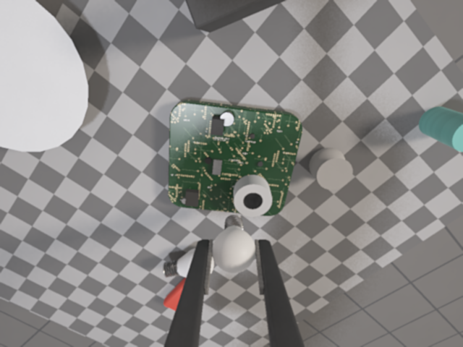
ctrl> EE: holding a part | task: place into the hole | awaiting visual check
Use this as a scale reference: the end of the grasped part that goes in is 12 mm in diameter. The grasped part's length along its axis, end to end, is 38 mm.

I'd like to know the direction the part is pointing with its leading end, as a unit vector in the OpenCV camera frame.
[0.01, -0.44, 0.90]
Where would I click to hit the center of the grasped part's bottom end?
[233, 221]
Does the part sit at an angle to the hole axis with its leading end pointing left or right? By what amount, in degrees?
0 degrees
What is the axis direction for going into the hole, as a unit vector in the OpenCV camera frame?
[0.00, -0.44, 0.90]
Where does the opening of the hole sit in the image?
[252, 201]
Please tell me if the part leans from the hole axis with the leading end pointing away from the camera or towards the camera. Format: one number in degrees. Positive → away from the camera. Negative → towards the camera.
0
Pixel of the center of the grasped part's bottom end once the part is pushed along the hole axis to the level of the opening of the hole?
[233, 219]
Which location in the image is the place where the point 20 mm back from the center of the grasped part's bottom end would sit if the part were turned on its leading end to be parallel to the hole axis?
[233, 242]
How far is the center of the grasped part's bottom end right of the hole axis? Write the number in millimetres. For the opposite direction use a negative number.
-13.1
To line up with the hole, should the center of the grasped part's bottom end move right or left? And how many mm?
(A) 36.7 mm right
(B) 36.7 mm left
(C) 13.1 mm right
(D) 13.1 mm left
C
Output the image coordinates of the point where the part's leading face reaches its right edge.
[242, 221]
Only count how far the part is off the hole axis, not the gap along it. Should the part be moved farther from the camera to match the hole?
No
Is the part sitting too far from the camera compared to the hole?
Yes
